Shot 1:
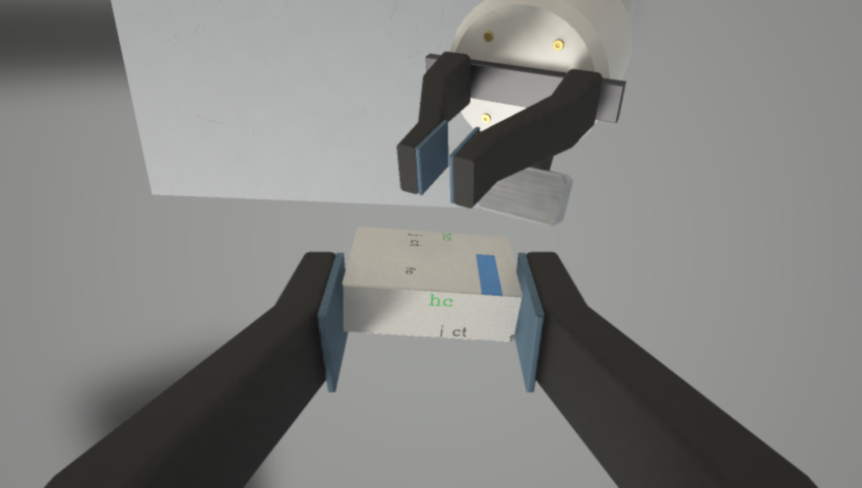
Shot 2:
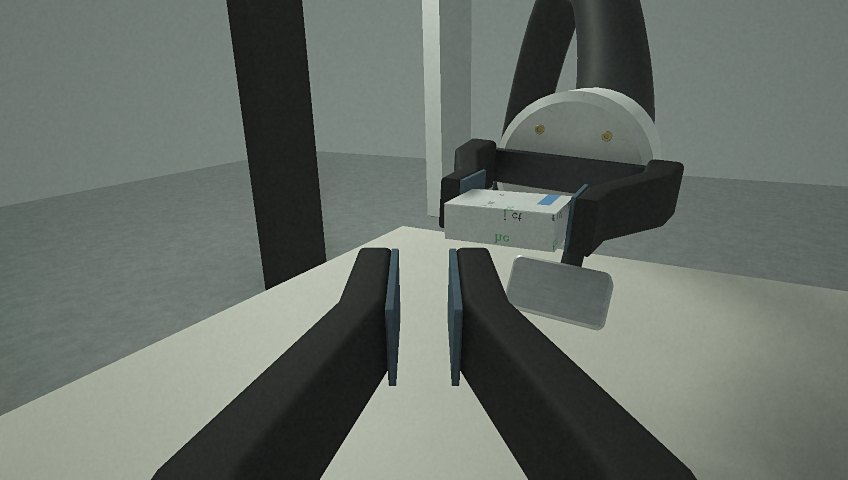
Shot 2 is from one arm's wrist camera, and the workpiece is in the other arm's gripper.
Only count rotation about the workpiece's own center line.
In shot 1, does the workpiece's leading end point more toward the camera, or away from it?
away
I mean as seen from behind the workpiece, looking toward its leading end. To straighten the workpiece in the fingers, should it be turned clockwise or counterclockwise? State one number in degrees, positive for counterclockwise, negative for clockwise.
5
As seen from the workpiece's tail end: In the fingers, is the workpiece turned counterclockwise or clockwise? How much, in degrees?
clockwise, 5°
